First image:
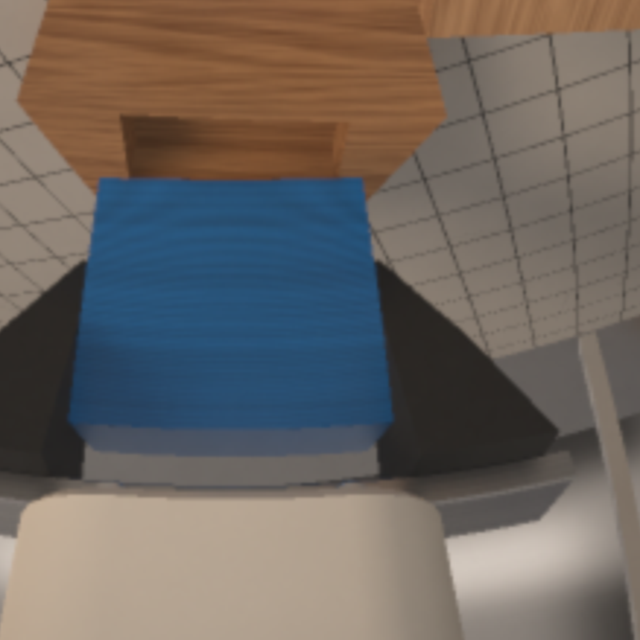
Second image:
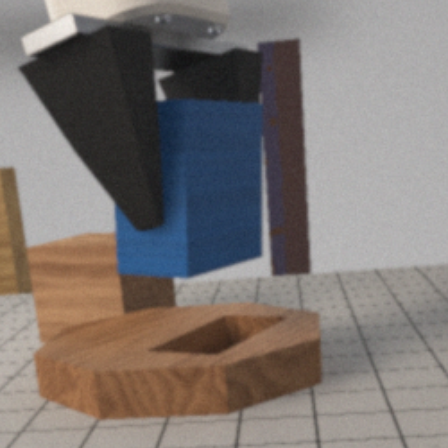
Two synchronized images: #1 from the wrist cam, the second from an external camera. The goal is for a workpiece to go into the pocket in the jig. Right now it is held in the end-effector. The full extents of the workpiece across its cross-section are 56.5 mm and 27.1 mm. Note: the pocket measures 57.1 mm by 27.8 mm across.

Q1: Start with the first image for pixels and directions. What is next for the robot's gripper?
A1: Tilt the workpiece's rear end 2° to the left and 4° nearer to the camera, pivoting on its leading end. Move the workpiece 9.1 mm further from the camera. Then push it straight in.
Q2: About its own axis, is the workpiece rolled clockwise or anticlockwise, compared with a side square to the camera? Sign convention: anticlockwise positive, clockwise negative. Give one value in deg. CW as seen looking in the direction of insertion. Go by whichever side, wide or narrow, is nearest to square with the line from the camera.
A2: 0
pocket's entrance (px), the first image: (233, 154)
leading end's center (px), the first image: (230, 211)
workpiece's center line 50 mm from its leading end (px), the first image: (230, 424)
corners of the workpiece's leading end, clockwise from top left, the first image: (99, 177), (362, 177), (346, 237), (115, 237)
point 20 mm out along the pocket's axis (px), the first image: (230, 217)
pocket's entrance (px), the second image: (221, 333)
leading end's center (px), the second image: (193, 264)
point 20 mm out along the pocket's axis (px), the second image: (217, 277)
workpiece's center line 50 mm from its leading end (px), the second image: (191, 116)
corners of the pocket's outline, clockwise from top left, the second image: (146, 351), (225, 315), (289, 316), (217, 355)
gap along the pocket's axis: 24.6 mm
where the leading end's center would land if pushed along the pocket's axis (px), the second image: (200, 332)
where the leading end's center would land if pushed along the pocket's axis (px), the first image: (234, 132)
